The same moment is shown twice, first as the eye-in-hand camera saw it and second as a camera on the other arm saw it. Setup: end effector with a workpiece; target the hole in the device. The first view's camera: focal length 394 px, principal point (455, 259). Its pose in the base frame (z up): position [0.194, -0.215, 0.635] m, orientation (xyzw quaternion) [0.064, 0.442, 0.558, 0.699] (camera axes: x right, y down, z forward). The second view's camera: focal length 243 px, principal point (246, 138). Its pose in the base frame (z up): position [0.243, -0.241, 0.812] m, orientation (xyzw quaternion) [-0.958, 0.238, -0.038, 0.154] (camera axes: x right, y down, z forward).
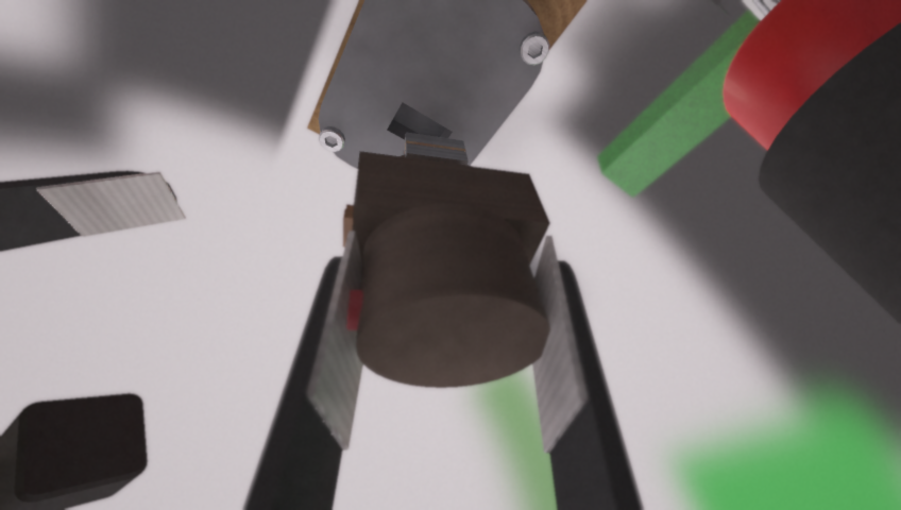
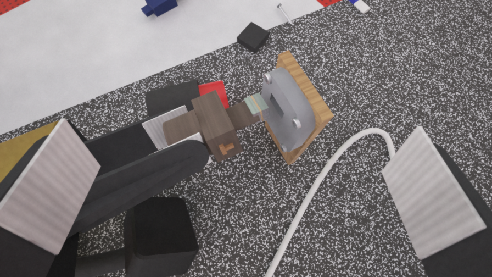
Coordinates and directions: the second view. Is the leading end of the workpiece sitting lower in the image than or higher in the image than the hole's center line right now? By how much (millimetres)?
higher, 3.8 mm

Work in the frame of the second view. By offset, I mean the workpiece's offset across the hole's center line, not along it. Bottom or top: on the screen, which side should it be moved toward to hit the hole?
bottom

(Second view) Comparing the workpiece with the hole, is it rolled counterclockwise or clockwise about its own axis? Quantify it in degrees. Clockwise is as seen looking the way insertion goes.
counterclockwise, 21°

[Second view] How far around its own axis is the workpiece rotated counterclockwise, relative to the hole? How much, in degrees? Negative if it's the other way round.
21

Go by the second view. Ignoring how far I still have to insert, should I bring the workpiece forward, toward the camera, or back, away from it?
I should bring it forward.

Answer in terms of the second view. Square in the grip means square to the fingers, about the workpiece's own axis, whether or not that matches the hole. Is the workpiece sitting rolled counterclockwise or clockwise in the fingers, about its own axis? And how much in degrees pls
clockwise, 11°

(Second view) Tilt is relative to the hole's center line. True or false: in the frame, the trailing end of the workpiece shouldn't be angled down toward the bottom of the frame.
False

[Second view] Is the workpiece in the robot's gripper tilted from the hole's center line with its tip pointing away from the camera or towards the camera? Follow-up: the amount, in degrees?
towards, 5°

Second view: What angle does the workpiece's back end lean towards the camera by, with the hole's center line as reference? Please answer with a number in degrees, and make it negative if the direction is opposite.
-5
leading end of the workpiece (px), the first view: (431, 150)
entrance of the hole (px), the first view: (419, 130)
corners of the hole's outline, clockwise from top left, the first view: (402, 102), (452, 131), (435, 156), (386, 130)
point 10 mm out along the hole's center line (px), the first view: (417, 151)
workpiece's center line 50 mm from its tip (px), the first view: (451, 308)
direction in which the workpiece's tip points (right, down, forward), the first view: [-0.11, -0.71, 0.70]
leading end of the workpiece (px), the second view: (264, 104)
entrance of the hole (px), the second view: (276, 106)
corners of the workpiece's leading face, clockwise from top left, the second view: (259, 92), (268, 107), (270, 116), (261, 102)
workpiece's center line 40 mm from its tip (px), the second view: (201, 132)
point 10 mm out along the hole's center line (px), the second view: (261, 113)
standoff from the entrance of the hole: 5.8 mm
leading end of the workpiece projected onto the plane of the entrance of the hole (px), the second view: (273, 100)
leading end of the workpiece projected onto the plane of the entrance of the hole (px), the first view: (432, 139)
